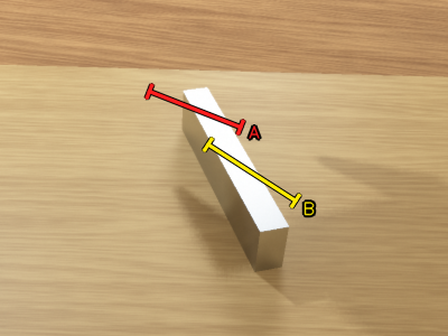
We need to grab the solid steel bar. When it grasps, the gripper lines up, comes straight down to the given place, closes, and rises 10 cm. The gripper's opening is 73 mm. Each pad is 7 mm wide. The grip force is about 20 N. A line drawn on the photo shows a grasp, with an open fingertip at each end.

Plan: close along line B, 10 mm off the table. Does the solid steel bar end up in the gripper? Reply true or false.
false
